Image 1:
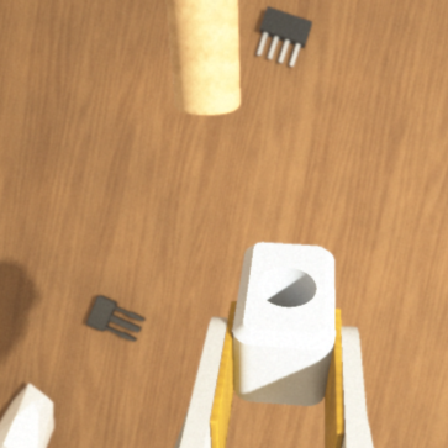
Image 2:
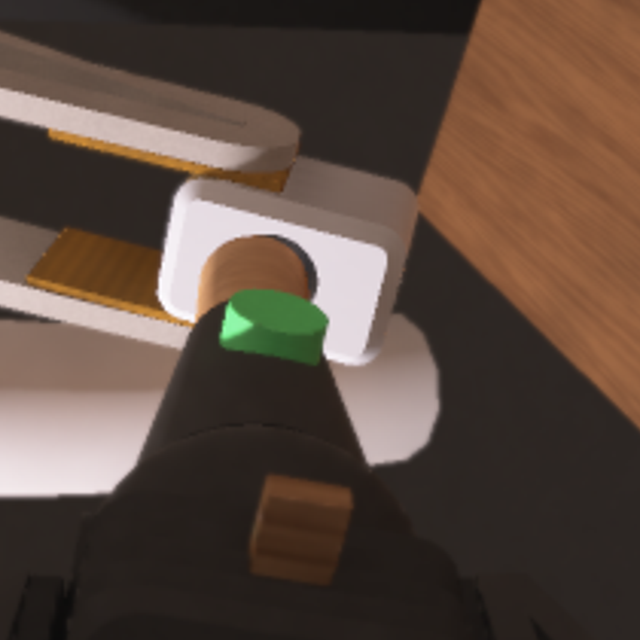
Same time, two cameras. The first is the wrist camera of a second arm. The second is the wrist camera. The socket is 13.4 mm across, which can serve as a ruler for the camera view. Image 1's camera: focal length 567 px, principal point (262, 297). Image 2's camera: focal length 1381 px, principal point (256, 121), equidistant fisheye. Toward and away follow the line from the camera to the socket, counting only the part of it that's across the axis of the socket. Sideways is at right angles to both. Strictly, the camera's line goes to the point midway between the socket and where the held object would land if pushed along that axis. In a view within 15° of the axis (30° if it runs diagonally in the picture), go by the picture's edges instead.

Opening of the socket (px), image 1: (287, 286)
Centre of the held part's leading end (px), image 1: (207, 106)
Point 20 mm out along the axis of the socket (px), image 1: (292, 214)
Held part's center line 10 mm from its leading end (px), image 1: (204, 46)
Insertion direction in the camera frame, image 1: [-0.02, 0.71, 0.70]
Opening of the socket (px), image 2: (270, 279)
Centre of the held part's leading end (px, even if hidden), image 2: (253, 284)
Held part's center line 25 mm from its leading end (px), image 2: (252, 387)
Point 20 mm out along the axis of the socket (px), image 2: (241, 336)
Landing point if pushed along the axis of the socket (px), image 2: (313, 173)
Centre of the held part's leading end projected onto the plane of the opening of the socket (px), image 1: (215, 274)
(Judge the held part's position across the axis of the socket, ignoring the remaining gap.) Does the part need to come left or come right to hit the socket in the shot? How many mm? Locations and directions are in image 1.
Right, 16.5 mm
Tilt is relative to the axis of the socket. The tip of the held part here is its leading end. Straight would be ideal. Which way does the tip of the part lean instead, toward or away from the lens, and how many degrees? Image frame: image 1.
Toward the lens, 11°
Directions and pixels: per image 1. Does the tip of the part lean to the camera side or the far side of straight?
It leans to the camera side, by 11°.
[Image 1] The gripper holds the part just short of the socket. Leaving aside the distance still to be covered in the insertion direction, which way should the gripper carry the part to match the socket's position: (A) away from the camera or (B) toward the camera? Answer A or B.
B
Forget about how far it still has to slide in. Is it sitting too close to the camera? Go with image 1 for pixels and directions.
No
